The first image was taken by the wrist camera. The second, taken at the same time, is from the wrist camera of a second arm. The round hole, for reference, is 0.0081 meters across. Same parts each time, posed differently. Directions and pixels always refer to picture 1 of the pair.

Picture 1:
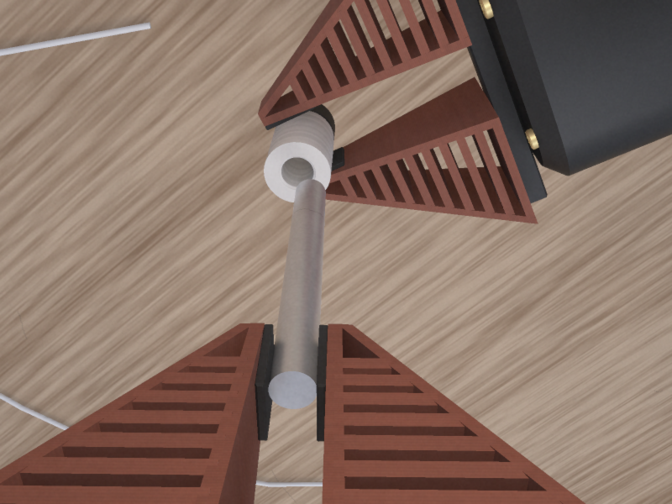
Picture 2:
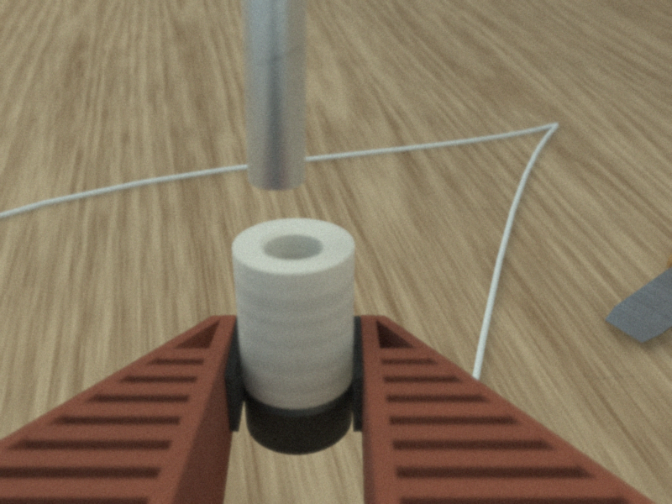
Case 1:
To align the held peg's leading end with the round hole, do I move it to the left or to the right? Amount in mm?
3.9 mm left
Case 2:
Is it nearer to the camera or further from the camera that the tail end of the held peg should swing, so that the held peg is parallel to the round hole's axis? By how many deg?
3° further
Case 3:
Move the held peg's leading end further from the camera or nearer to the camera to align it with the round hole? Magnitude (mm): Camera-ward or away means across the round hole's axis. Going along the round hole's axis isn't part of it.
0.9 mm further

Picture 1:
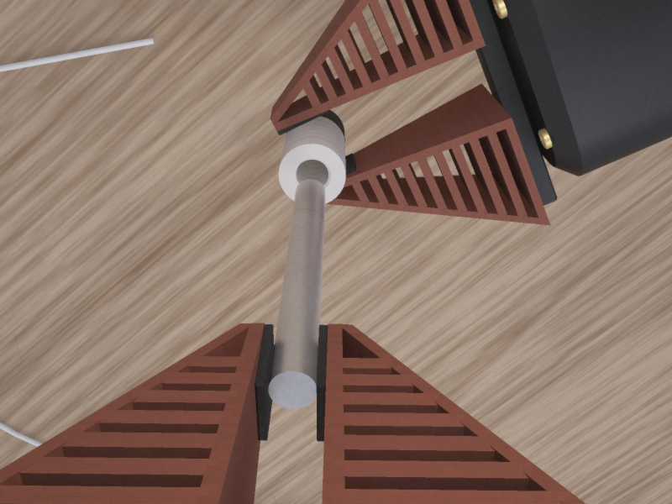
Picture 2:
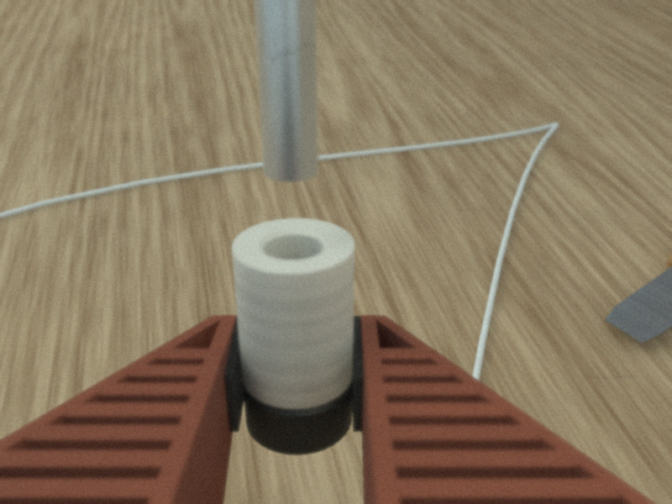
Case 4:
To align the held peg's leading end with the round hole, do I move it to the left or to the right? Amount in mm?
0.0 mm
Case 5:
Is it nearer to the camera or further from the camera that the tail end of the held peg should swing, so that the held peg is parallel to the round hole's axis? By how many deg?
0°
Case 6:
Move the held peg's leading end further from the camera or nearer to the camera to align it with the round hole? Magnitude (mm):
0.0 mm
